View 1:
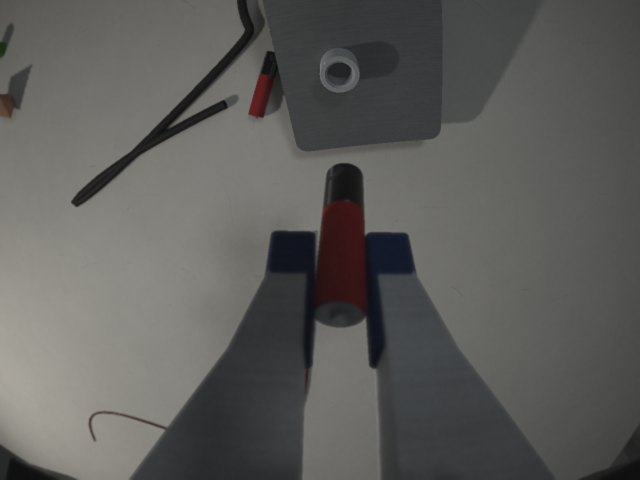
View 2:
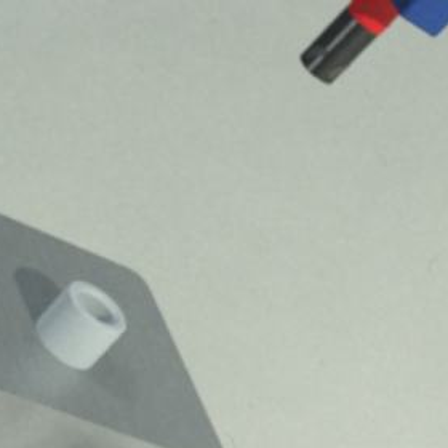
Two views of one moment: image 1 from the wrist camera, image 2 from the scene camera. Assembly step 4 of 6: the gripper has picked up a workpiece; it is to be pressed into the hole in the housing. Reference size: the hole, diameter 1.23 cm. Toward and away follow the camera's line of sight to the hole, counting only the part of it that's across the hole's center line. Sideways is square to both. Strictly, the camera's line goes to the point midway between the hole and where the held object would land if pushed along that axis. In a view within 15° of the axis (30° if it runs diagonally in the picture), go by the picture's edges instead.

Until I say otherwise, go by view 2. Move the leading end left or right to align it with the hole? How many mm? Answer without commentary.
1 mm left
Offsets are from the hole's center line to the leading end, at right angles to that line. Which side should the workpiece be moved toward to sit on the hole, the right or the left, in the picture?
left
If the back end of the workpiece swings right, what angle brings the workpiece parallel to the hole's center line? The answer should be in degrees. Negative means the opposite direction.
-2
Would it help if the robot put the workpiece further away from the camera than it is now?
Yes
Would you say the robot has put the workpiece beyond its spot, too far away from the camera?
No
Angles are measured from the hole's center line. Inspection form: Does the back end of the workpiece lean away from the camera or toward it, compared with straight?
The back end leans 3° toward the camera.
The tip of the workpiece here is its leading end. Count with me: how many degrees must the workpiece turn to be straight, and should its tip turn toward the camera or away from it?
3 degrees, toward the camera.
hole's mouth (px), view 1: [340, 74]
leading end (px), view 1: [344, 177]
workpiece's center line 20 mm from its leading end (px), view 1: [342, 227]
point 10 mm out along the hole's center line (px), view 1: [340, 82]
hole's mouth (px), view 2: [98, 305]
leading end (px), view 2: [315, 70]
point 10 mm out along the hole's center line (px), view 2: [121, 280]
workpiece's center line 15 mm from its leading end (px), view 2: [360, 23]
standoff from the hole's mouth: 84 mm
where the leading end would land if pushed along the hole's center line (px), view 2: [98, 309]
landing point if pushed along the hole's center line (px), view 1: [336, 74]
